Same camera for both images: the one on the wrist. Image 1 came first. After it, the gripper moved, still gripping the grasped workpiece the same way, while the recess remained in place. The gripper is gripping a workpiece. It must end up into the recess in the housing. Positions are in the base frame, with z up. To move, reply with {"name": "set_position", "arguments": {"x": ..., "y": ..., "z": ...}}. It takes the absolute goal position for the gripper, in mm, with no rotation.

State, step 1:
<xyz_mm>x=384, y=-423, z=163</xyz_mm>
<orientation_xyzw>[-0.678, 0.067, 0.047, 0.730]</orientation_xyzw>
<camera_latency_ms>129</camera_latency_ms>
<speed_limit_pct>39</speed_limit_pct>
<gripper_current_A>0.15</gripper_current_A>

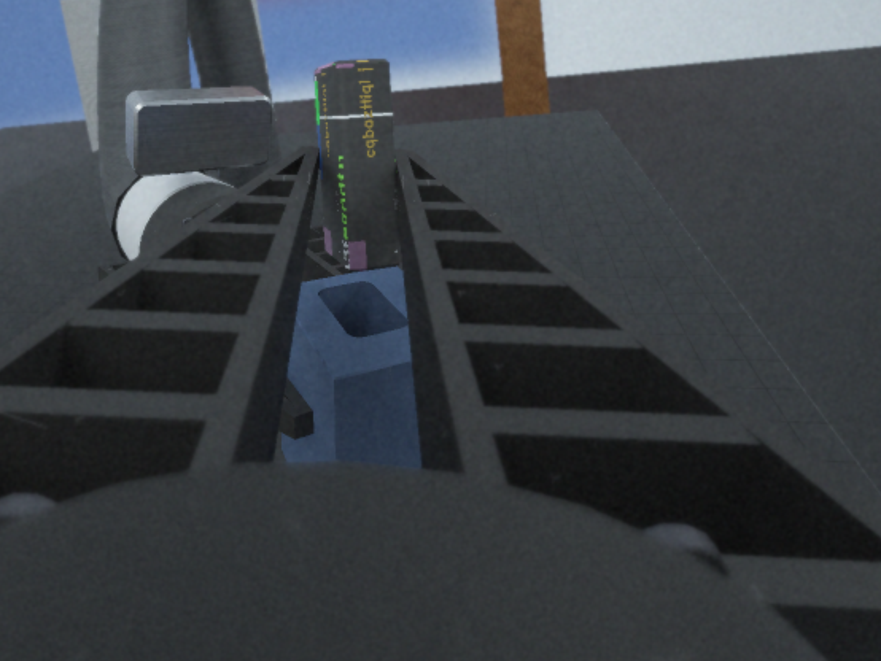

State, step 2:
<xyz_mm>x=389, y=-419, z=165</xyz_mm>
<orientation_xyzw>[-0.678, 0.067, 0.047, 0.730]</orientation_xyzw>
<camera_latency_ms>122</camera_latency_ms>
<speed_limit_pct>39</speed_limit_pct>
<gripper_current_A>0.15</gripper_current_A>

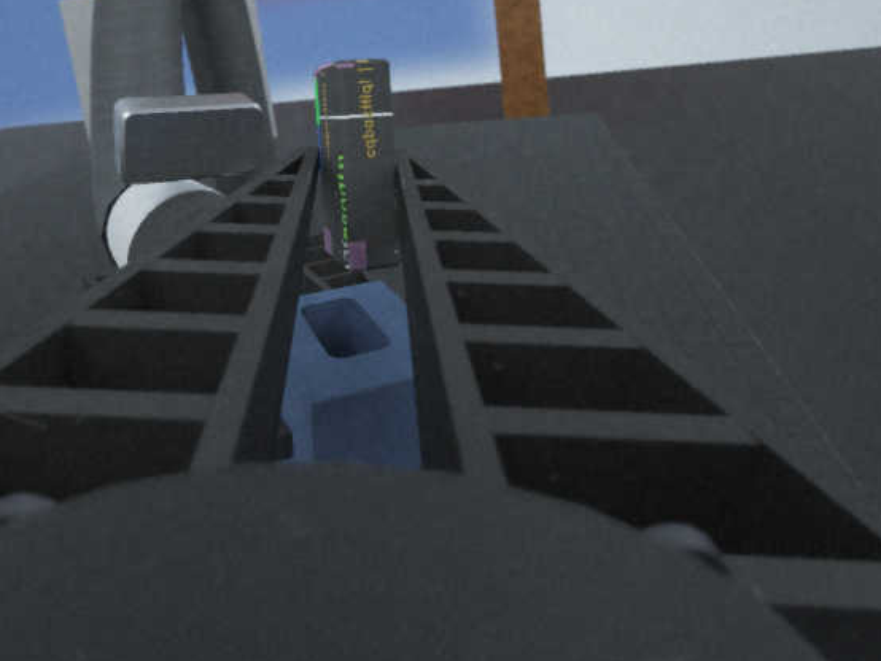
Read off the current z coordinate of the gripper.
165

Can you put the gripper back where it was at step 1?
{"name": "set_position", "arguments": {"x": 384, "y": -423, "z": 163}}

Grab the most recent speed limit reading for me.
39%

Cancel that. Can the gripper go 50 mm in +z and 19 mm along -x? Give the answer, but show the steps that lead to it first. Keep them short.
Now at x=389, y=-419, z=165
Move by x=-19, y=0, z=50
x: 389 - 19 = 370
y: -419 + 0 = -419
z: 165 + 50 = 215
Answer: {"name": "set_position", "arguments": {"x": 370, "y": -419, "z": 215}}
